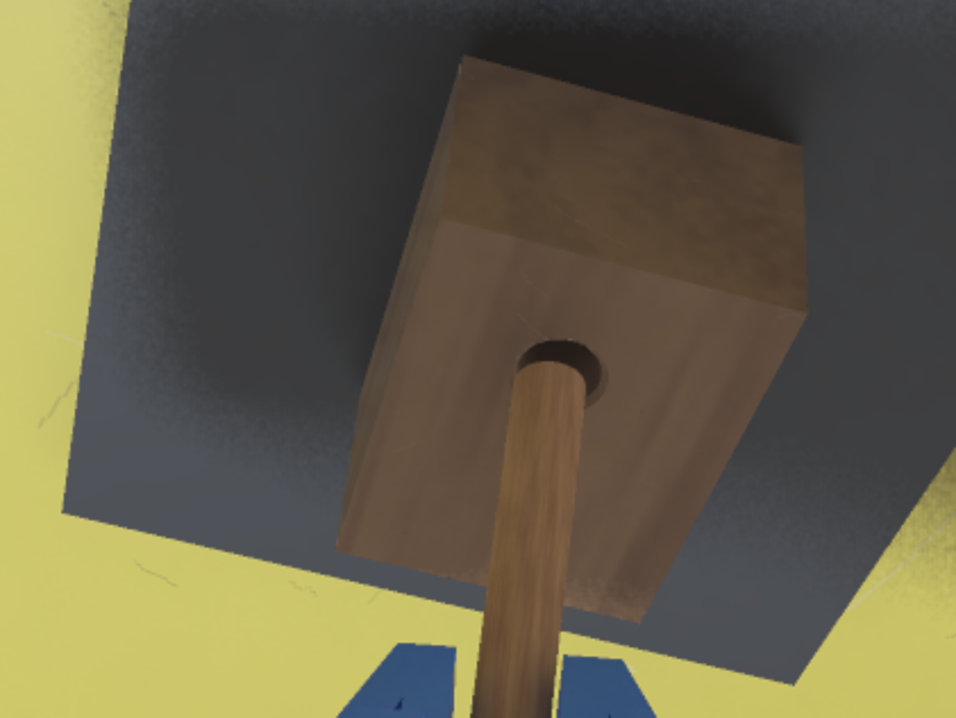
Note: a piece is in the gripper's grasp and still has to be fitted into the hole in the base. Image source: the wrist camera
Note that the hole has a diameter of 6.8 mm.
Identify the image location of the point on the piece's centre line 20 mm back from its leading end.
[525, 593]

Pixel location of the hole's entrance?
[558, 377]

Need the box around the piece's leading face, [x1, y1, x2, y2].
[513, 361, 585, 411]

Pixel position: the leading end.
[549, 386]

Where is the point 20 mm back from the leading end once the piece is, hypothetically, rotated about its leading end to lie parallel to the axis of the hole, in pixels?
[534, 577]

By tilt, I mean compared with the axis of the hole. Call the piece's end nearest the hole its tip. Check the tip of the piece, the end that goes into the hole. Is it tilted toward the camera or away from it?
Toward the camera

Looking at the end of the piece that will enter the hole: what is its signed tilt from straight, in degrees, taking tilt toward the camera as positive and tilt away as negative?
5.6°

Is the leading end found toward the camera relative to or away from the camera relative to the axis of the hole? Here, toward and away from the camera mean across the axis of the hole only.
Toward

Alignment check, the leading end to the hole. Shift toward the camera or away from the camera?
Away

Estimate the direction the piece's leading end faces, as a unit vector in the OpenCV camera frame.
[0.14, -0.86, 0.49]

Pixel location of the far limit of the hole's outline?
[556, 409]

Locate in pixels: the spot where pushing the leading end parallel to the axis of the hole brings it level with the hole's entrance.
[551, 359]

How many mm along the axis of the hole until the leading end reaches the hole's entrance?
3.2 mm
